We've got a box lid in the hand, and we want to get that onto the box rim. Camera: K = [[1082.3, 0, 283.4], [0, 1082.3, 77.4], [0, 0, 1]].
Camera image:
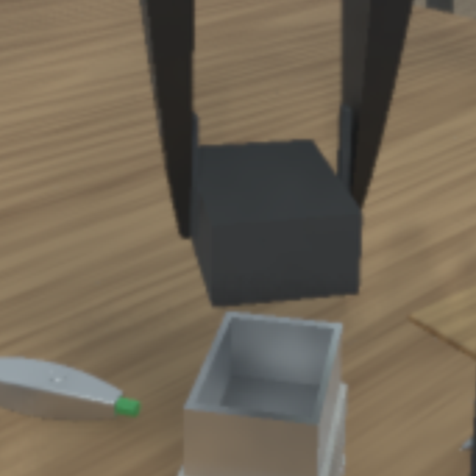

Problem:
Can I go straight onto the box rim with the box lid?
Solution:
No. Twist the box lid 22° clockwise, as seen from its tail end. Move the box lid 1.3 mm to the right and 20.1 mm toward the viewer. Then slide it straight on.

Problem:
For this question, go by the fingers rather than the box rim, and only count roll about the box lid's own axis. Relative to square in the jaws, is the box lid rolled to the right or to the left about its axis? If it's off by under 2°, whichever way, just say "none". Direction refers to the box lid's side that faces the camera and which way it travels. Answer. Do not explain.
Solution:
none
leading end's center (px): (265, 254)
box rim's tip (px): (268, 363)
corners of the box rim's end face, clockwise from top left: (226, 311), (342, 323), (318, 425), (183, 408)
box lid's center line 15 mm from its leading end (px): (266, 198)
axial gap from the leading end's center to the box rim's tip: 18.0 mm
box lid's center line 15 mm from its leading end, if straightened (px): (266, 198)
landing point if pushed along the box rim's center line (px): (264, 319)
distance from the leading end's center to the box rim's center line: 20.1 mm
